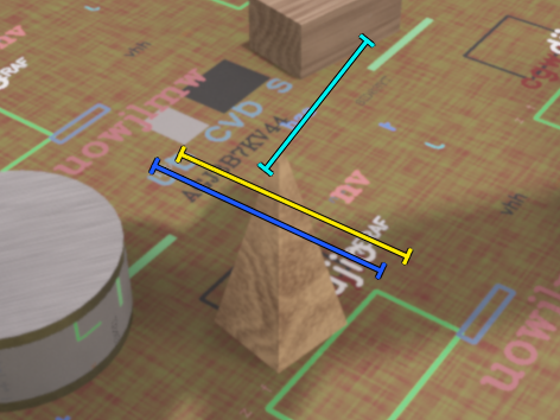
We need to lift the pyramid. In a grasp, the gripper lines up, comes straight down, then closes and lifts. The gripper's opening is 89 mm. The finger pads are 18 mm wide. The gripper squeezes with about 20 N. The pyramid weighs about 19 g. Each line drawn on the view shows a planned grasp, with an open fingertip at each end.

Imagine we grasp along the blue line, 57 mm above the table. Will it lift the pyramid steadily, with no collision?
Yes.
